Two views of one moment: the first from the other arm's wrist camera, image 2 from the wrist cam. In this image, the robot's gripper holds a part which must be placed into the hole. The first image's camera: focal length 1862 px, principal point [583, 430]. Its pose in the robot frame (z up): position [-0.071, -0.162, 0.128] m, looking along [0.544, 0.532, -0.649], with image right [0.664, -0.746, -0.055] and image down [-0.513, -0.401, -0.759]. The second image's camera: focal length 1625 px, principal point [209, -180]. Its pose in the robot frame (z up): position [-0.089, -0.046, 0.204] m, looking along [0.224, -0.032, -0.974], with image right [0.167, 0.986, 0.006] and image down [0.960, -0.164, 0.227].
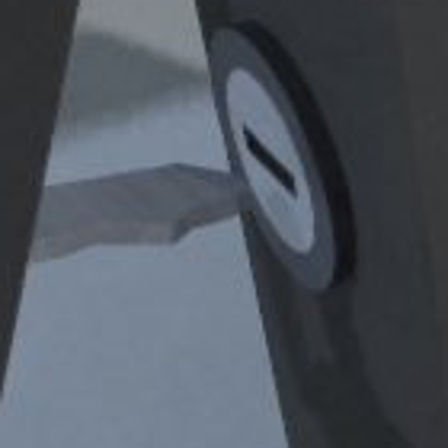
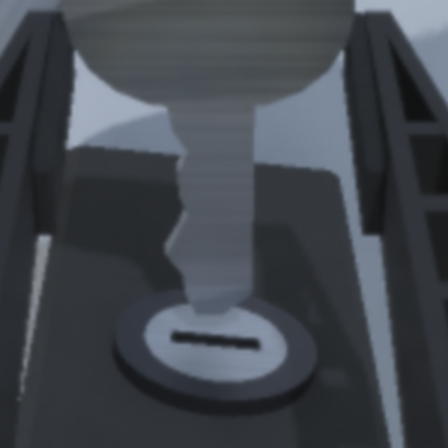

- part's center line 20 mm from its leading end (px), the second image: [209, 156]
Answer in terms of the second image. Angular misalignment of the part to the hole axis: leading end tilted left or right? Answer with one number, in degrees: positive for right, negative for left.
+5
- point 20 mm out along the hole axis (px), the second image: [237, 164]
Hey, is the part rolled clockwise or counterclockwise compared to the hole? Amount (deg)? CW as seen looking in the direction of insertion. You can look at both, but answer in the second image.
0 degrees
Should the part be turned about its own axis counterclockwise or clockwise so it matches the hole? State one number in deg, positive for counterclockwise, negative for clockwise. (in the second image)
0
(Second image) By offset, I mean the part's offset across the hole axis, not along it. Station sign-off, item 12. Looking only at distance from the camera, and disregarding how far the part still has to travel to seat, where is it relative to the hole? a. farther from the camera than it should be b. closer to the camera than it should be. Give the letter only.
a
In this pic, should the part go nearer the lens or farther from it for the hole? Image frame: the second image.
Nearer
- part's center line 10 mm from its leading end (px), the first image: [122, 213]
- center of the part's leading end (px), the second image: [209, 309]
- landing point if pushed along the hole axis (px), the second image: [205, 335]
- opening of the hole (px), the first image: [270, 161]
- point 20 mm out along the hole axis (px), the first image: [22, 251]
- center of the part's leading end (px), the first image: [242, 190]
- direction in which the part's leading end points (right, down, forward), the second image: [0.00, 0.89, 0.46]
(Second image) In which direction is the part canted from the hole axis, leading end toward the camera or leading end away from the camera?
away
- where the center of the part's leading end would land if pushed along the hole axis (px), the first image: [277, 177]
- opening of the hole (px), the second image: [215, 340]
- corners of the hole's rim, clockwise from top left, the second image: [171, 330], [260, 339], [261, 351], [170, 342]
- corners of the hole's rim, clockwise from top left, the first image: [242, 123], [294, 175], [299, 202], [247, 149]
